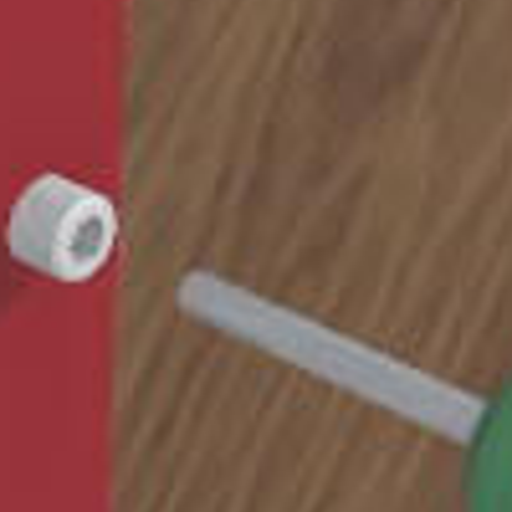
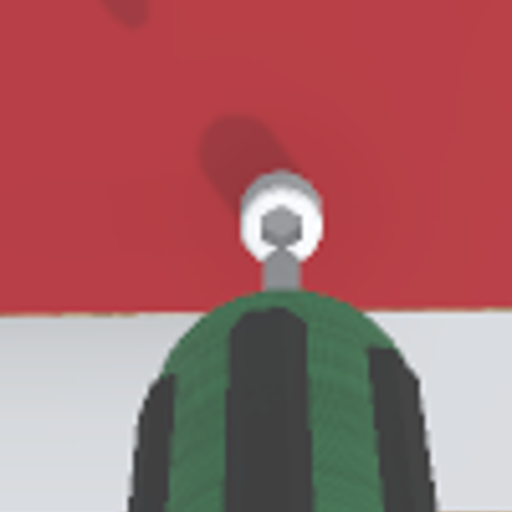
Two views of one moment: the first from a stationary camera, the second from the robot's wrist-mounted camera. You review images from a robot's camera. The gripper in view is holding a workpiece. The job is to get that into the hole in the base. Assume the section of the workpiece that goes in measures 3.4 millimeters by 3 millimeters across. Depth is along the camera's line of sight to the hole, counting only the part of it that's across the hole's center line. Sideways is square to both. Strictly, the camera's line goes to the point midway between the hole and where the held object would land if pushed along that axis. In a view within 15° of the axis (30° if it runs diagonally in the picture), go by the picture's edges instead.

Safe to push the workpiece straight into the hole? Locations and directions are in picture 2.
Yes. It's lined up and straight, so push it straight in.
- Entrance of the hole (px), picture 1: [87, 240]
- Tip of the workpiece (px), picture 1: [189, 289]
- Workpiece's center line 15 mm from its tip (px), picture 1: [338, 359]
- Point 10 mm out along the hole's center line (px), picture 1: [182, 286]
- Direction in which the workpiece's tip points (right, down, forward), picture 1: [-0.75, -0.26, 0.61]
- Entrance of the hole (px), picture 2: [281, 228]
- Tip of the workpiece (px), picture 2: [281, 265]
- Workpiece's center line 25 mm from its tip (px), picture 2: [284, 367]
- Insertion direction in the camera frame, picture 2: [-0.01, -0.43, 0.90]
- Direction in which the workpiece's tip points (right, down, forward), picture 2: [-0.02, -0.43, 0.90]
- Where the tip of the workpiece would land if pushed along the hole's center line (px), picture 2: [281, 227]
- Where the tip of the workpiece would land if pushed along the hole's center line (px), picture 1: [87, 241]
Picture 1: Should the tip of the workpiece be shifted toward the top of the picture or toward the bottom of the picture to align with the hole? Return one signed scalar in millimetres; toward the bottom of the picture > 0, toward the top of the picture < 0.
0.0
